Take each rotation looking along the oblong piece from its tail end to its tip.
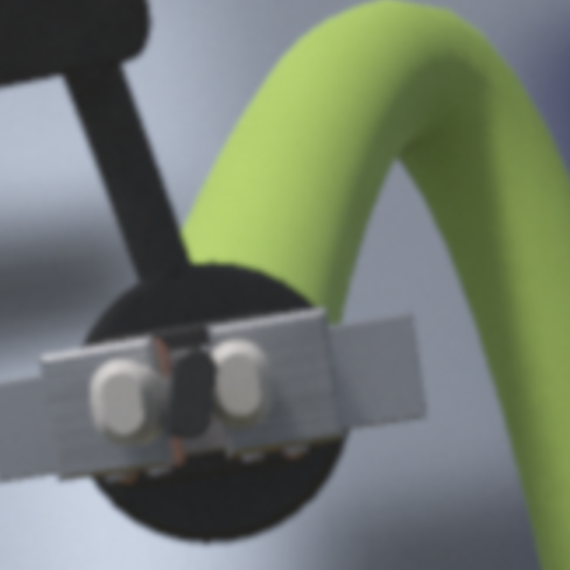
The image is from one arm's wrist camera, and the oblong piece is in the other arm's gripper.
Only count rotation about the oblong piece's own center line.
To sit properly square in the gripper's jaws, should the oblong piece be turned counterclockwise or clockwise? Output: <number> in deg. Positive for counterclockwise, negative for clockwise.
-16.3
